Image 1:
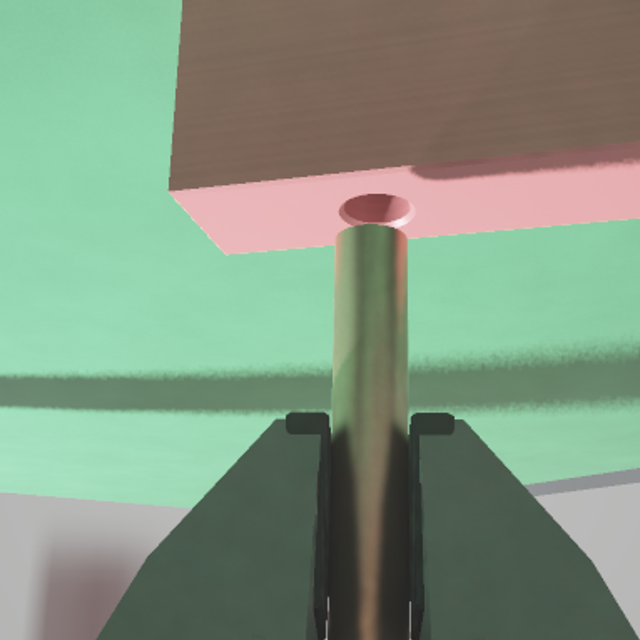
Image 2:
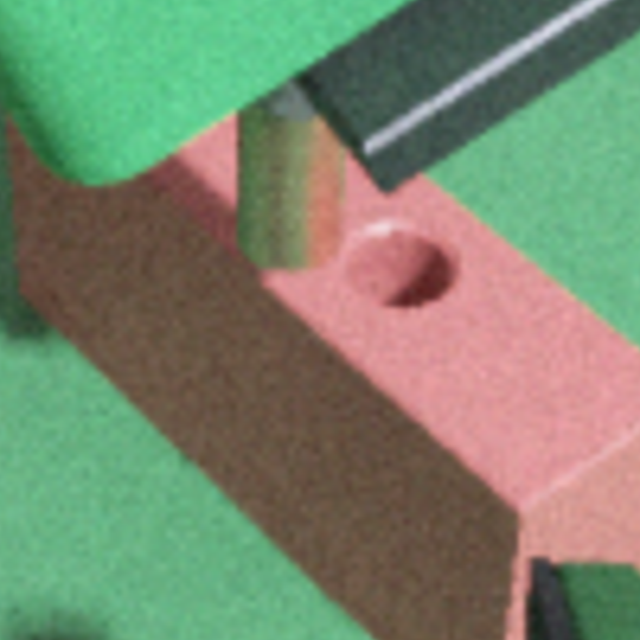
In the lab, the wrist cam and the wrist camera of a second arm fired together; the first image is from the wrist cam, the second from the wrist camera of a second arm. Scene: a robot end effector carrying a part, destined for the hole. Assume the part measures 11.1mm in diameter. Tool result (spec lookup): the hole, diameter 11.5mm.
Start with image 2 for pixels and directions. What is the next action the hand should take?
Move the part 11.8 mm right and 8.2 mm away from the camera. Then slide it straight in.
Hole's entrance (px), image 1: (377, 212)
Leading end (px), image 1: (371, 240)
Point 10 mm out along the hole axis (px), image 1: (376, 266)
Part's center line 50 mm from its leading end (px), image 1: (368, 577)
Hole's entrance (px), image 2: (399, 264)
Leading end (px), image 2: (289, 234)
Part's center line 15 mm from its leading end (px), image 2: (292, 129)
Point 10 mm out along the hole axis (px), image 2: (404, 199)
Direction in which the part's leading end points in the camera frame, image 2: [0.01, 0.74, 0.68]
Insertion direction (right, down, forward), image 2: [0.01, 0.74, 0.68]
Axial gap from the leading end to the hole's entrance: 12.1 mm
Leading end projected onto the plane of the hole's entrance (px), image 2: (287, 314)
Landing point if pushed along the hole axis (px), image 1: (371, 168)
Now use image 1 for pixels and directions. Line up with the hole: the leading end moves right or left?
Right
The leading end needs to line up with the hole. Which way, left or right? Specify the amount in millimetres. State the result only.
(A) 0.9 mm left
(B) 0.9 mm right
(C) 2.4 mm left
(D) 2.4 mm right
B
